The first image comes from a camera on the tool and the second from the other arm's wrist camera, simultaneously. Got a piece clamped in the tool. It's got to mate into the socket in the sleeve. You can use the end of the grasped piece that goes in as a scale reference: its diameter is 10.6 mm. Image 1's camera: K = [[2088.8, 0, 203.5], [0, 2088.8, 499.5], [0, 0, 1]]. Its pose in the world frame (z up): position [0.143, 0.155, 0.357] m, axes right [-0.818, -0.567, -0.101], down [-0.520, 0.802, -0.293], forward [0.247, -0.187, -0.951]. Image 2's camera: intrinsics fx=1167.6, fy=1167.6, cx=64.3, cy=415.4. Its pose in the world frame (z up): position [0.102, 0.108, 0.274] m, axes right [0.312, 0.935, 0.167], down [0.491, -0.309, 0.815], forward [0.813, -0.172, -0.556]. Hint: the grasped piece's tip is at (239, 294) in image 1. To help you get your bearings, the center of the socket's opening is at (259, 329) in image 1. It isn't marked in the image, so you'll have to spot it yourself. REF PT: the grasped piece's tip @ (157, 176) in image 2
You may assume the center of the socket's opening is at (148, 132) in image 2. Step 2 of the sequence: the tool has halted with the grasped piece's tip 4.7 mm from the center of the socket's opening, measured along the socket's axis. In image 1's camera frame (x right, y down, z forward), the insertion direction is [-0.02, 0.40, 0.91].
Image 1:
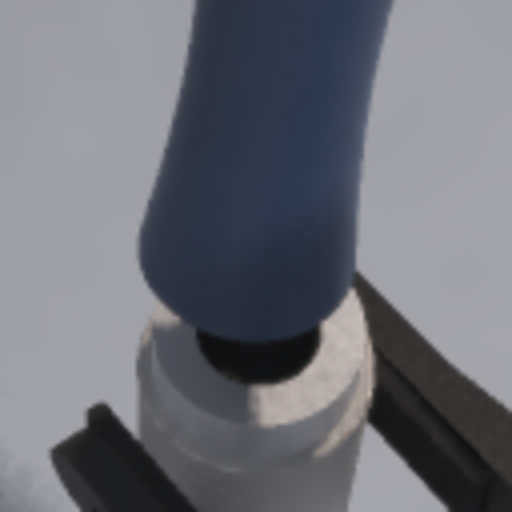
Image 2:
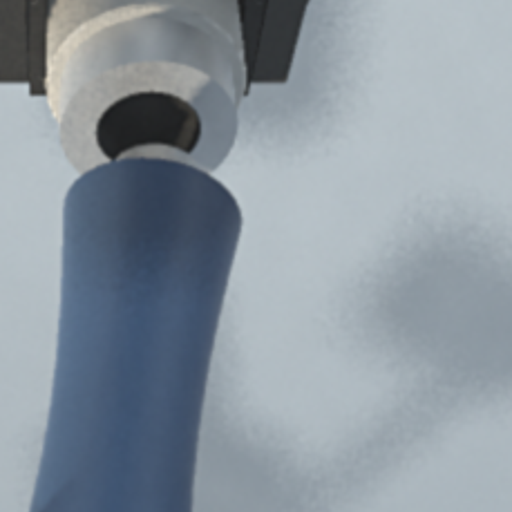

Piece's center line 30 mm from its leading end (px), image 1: (282, 58)
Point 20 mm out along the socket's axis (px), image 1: (270, 214)
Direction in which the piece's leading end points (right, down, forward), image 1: [-0.10, 0.53, 0.85]
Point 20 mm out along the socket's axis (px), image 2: (156, 272)
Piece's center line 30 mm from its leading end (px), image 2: (124, 413)
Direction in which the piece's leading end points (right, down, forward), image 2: [0.14, -0.86, 0.48]
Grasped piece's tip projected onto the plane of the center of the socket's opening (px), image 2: (155, 145)
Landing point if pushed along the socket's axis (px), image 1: (237, 319)
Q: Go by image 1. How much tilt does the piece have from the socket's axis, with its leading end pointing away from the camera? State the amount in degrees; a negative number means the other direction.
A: -8
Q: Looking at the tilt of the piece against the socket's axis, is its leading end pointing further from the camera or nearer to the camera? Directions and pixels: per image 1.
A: Nearer
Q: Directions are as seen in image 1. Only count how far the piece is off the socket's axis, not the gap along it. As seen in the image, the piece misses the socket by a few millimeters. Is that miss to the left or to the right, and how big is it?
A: To the left, 2.0 mm
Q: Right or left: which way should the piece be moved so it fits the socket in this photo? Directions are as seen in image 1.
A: right
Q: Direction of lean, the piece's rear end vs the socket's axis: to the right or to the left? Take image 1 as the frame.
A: Right
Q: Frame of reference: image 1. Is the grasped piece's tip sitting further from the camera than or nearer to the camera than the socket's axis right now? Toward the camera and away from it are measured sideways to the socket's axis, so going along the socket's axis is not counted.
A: Further
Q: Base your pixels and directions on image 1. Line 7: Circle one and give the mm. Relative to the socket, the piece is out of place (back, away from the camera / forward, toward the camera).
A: Back, away from the camera, 0.9 mm
